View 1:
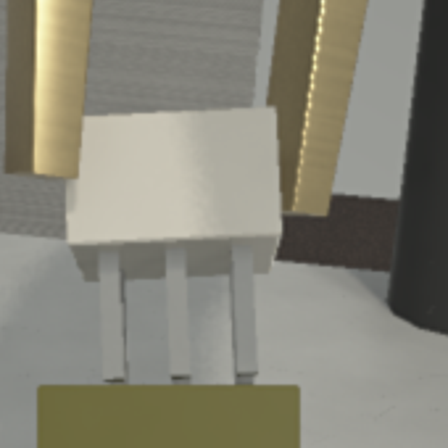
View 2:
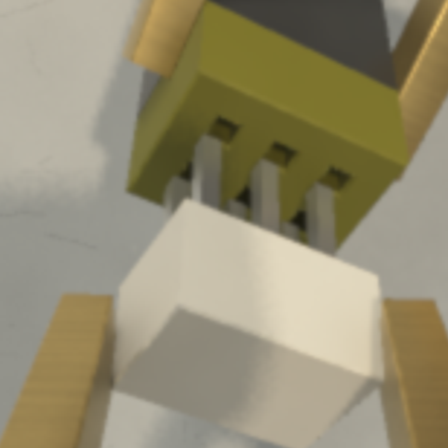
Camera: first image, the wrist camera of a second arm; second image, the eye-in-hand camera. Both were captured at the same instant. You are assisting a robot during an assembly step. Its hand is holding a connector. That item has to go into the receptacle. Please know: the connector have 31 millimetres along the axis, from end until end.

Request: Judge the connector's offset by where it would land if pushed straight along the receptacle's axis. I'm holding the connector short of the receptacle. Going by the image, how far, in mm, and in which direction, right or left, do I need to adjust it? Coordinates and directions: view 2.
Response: 2.0 mm, right
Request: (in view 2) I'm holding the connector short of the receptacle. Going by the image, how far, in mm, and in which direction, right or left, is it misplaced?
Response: 2.0 mm, left
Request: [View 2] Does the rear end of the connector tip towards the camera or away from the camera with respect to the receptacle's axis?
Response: away
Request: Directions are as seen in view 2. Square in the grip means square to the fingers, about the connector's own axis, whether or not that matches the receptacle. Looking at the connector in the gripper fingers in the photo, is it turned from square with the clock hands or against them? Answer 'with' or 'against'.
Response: with
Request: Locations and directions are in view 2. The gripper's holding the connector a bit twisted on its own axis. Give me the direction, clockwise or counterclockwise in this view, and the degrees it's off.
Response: Clockwise, 29°
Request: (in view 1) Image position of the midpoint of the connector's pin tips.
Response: x=181, y=382
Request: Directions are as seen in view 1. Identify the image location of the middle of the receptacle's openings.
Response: x=168, y=391
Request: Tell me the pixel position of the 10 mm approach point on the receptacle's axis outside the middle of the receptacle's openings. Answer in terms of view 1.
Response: x=168, y=309
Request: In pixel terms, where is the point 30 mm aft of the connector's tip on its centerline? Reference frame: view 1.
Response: x=171, y=146
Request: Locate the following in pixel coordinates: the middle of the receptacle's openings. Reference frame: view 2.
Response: x=264, y=179
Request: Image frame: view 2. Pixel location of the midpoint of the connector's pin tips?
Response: x=248, y=188
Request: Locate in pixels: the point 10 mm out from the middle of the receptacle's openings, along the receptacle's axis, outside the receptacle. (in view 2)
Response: x=264, y=231
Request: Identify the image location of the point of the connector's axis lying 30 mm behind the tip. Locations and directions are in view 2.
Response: x=245, y=380
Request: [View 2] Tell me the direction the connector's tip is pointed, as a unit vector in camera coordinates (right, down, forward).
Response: [0.03, -0.76, 0.65]
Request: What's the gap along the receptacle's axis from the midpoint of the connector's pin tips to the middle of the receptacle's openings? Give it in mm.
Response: 1.2 mm
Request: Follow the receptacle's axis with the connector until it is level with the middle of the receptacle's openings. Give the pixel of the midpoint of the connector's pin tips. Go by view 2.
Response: x=248, y=182
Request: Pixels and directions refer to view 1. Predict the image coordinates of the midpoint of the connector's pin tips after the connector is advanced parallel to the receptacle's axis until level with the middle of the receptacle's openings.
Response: x=181, y=392
